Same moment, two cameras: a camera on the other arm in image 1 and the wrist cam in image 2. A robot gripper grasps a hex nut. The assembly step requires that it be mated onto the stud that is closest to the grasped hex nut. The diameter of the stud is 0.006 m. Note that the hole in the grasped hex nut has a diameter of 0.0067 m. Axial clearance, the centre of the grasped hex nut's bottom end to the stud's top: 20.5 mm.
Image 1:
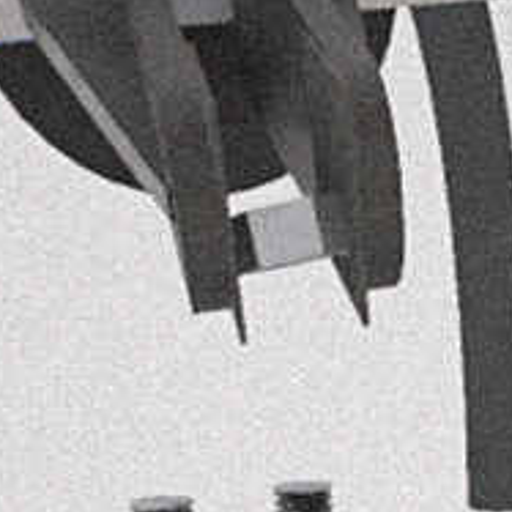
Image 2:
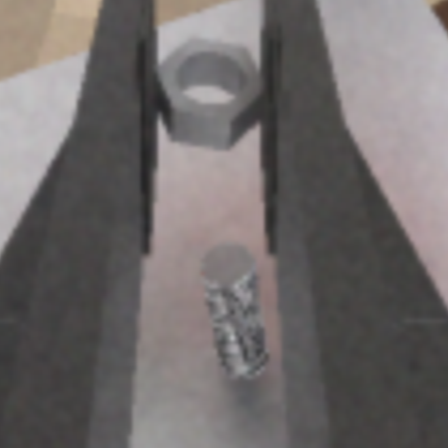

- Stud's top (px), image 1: [302, 484]
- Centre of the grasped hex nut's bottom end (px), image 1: [296, 263]
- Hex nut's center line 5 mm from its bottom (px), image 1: [282, 207]
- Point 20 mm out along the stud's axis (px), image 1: [292, 270]
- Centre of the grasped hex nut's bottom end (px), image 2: [206, 111]
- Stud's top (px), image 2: [227, 263]
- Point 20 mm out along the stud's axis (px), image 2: [207, 145]
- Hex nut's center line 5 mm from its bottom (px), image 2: [211, 78]
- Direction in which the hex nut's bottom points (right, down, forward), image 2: [-0.08, 0.65, 0.75]
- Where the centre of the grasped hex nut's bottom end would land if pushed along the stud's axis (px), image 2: [227, 233]
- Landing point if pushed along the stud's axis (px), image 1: [307, 489]

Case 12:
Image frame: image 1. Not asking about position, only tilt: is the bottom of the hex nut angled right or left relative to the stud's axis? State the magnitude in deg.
11 deg right

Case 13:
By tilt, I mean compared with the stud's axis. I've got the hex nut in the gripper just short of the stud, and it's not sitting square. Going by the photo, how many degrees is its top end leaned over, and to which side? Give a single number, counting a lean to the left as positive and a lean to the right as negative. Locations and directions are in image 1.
11°

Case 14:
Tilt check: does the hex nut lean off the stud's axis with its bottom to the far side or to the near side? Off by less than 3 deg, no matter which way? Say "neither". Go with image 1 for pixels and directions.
neither

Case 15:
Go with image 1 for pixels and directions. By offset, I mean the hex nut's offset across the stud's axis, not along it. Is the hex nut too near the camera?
Yes

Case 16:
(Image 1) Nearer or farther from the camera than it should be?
nearer

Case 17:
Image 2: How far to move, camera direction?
3.9 mm toward the camera.
